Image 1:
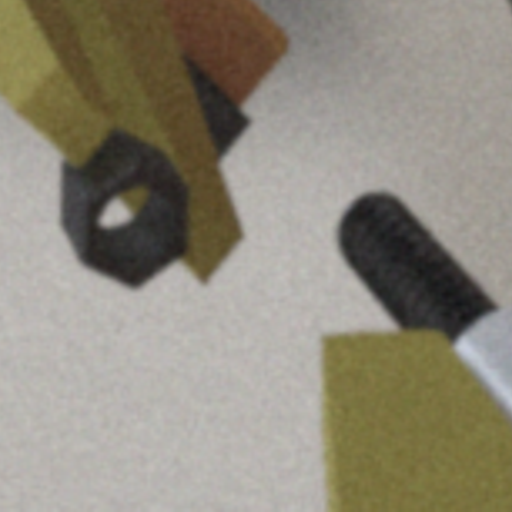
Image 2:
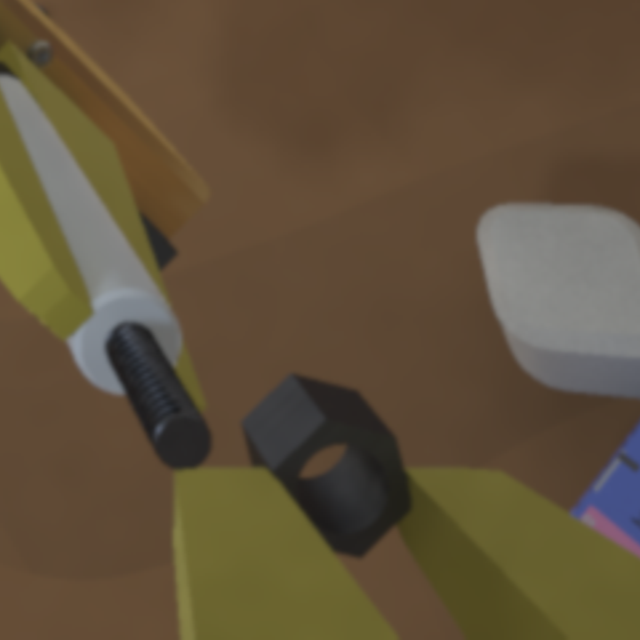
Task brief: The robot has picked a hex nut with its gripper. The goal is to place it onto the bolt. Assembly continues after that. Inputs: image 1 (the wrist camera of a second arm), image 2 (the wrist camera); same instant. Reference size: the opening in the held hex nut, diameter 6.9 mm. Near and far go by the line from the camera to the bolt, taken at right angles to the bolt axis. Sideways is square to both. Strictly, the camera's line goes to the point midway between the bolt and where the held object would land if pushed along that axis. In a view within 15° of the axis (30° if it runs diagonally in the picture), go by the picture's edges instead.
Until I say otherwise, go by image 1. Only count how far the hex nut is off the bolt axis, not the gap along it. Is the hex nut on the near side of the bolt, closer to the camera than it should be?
No
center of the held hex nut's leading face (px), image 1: (137, 228)
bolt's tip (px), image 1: (371, 229)
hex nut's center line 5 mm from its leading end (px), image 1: (112, 187)
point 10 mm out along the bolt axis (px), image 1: (293, 138)
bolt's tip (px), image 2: (184, 443)
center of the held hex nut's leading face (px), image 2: (305, 435)
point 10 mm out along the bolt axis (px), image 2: (233, 533)
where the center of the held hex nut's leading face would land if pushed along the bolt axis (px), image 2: (202, 292)
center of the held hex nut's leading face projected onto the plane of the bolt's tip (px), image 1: (249, 412)

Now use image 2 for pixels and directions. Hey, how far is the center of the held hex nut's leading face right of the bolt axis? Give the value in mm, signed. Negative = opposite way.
9

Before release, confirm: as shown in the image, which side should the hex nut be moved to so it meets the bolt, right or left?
Left
